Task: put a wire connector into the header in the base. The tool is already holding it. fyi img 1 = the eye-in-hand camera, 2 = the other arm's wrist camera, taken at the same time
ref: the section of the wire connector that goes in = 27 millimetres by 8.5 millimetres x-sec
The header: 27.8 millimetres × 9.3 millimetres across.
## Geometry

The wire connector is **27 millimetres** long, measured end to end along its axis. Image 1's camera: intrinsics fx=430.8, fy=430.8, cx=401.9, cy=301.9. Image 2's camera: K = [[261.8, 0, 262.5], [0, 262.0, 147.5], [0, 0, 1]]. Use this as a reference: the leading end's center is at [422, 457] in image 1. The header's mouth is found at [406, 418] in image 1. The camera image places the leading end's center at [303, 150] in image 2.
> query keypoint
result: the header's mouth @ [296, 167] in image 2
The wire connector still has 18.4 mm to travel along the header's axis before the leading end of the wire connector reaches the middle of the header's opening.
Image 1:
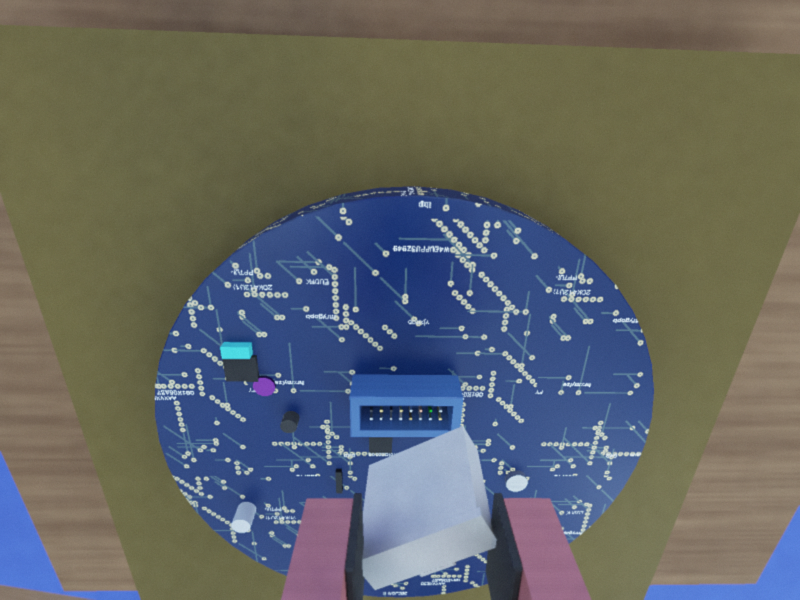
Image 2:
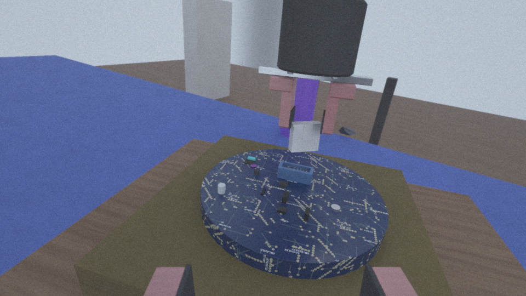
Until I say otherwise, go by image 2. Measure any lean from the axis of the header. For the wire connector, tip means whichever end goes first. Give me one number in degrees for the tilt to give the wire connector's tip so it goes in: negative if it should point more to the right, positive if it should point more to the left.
+3°
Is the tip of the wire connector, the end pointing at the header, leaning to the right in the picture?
Yes
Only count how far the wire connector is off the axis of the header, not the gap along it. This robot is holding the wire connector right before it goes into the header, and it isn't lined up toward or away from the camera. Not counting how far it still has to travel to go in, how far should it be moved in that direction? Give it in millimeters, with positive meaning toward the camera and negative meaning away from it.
+2.2 mm
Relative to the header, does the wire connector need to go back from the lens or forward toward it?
Forward toward the lens, 2.2 mm.
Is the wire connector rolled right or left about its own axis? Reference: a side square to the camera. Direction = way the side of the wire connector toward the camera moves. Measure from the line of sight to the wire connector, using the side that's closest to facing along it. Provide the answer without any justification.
Right
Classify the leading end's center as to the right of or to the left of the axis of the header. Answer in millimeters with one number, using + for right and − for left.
3.7
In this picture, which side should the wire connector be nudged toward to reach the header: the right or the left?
It should be nudged toward the left.
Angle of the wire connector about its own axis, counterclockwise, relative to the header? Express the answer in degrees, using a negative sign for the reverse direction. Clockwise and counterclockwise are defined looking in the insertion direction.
30
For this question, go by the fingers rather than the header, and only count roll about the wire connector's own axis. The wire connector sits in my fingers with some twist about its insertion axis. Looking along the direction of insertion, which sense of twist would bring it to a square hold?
Clockwise
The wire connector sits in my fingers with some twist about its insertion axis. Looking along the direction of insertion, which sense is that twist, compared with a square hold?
Counterclockwise
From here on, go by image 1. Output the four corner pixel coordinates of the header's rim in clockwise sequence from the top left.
[359, 405], [453, 405], [451, 430], [359, 430]
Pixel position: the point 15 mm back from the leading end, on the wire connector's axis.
[424, 504]
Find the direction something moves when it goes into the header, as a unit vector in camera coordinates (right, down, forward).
[-0.03, -0.41, 0.91]
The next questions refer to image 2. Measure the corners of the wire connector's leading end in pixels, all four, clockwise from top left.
[288, 149], [314, 147], [317, 150], [291, 152]
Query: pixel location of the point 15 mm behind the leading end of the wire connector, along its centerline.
[304, 135]
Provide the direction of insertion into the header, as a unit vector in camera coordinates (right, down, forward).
[-0.09, 0.90, 0.43]
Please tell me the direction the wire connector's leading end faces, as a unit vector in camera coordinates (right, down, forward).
[-0.05, 0.92, 0.39]
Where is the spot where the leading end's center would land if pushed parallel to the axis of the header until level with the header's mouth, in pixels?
[300, 166]
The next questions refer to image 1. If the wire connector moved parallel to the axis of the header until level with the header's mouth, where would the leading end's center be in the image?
[418, 411]
